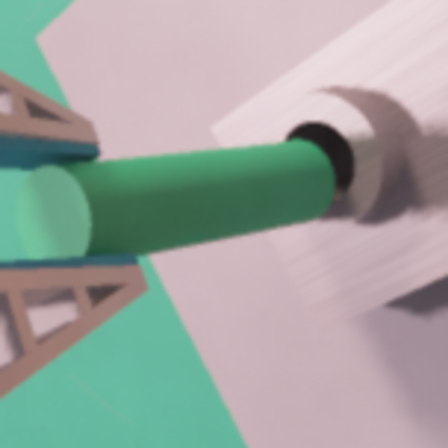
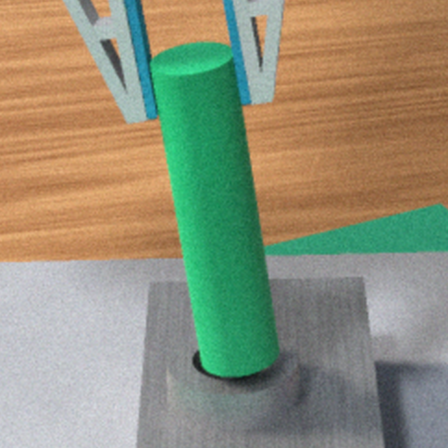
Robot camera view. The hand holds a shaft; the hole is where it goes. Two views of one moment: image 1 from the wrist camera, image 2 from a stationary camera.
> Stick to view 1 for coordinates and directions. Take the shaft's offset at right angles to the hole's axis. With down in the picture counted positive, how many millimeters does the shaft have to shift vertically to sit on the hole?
-2.1 mm

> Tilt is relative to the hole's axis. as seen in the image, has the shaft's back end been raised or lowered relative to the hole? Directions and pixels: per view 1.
it's been raised.

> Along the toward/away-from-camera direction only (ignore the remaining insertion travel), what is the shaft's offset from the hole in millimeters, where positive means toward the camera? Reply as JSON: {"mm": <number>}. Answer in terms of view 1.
{"mm": -3.2}

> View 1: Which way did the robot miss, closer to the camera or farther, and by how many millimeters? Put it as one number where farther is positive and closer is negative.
+3.2 mm
